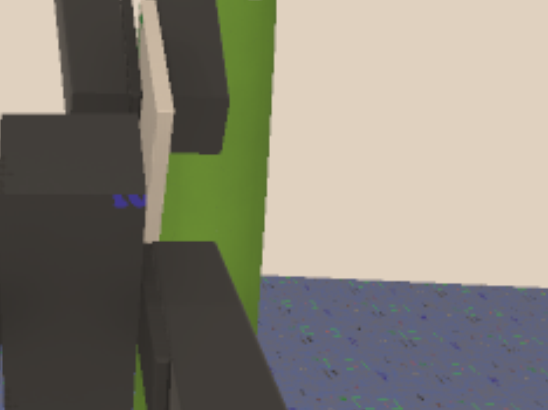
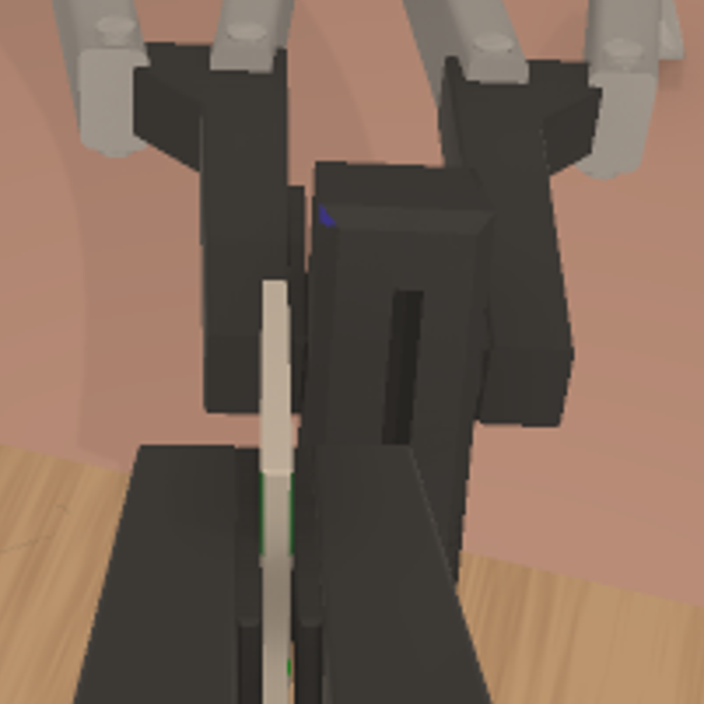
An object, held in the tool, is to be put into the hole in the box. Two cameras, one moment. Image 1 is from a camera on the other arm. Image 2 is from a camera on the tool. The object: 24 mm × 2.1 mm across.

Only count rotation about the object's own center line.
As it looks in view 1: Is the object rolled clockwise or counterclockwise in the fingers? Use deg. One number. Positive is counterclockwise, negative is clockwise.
0
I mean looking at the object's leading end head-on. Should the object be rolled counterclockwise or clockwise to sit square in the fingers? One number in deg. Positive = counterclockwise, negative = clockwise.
0
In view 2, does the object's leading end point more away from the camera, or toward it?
away
